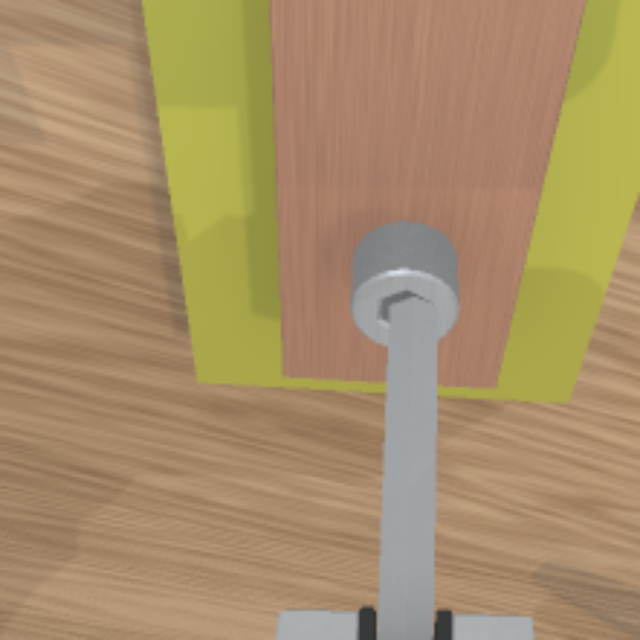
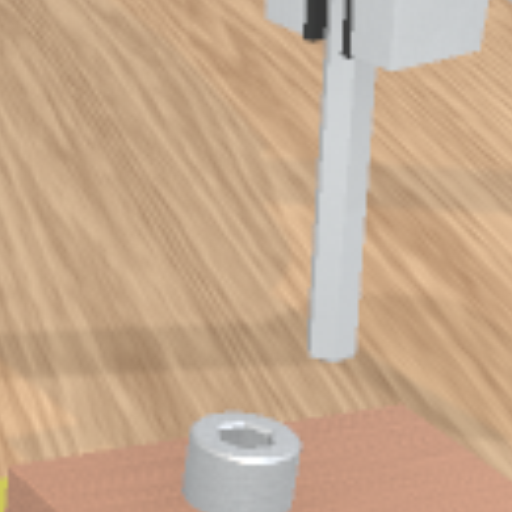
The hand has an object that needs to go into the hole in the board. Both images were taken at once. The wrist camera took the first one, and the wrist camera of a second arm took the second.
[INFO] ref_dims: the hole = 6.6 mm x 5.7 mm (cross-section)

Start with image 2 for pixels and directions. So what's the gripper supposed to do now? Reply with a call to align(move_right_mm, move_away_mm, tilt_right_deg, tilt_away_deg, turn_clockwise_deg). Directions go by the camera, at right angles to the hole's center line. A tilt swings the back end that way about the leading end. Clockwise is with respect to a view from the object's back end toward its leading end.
align(-8.2, -5.8, 5, 3, 4)
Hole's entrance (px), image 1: [404, 313]
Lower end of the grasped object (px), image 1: [413, 312]
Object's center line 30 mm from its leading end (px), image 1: [407, 564]
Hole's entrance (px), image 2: [245, 435]
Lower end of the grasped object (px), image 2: [330, 352]
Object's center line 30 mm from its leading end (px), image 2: [346, 112]
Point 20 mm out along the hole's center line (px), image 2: [268, 279]
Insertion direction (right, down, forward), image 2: [-0.03, 0.89, 0.45]
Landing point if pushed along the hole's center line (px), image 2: [318, 424]
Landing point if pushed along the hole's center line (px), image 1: [414, 248]
